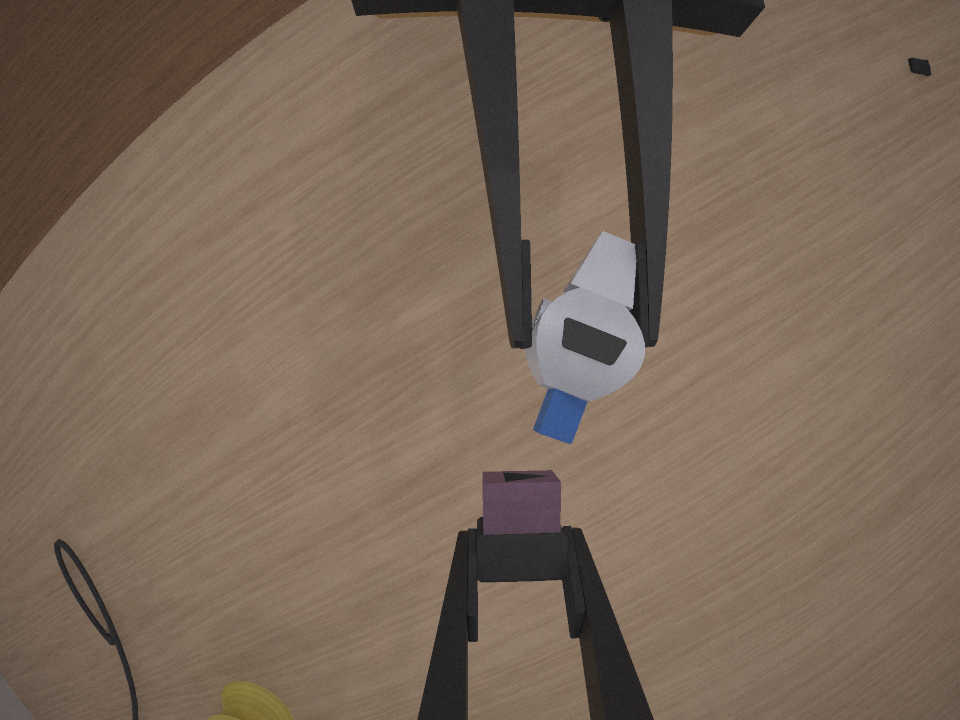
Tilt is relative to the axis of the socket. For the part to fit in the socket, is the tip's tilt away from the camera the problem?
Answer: No
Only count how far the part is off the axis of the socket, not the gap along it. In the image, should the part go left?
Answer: Yes
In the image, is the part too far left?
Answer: No
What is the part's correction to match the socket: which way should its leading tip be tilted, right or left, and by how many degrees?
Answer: Right, 21.1 degrees
